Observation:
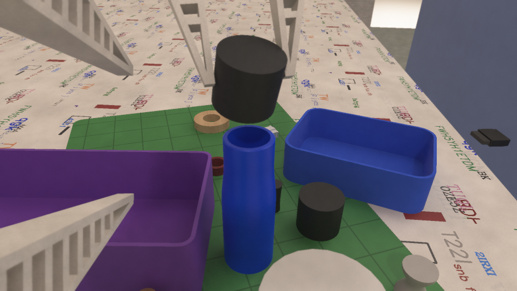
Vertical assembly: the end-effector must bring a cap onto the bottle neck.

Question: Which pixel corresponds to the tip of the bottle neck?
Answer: [249, 136]
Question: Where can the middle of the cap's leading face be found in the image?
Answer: [243, 102]
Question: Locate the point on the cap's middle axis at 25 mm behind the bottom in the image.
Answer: [250, 61]
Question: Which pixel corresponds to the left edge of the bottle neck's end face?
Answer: [223, 136]
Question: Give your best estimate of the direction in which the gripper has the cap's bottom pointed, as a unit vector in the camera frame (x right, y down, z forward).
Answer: [-0.17, 0.70, 0.70]
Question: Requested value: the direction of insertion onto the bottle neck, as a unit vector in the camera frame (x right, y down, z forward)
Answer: [-0.02, 0.85, 0.52]
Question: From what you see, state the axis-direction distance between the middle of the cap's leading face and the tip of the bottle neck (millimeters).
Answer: 21.6 mm
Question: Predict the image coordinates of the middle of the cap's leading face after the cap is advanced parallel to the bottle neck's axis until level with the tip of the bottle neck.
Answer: [243, 138]
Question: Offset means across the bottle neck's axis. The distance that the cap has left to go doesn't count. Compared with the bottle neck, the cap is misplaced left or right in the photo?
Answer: Left
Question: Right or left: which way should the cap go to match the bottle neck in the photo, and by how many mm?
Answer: Right, 3.0 mm
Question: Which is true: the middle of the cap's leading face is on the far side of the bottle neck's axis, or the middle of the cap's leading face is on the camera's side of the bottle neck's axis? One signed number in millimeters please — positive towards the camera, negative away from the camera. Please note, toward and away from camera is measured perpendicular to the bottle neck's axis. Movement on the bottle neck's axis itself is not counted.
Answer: 1.5
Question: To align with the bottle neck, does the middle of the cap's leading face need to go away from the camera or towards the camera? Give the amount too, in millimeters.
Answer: away, 1.5 mm
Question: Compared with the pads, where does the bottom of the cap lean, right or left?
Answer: left
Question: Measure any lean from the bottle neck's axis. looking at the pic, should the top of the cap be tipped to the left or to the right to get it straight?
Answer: left
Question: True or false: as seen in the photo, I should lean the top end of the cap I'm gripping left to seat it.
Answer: True
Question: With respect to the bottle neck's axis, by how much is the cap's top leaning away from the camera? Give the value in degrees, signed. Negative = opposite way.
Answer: -14.0
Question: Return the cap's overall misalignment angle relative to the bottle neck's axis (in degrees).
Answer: 16.4°
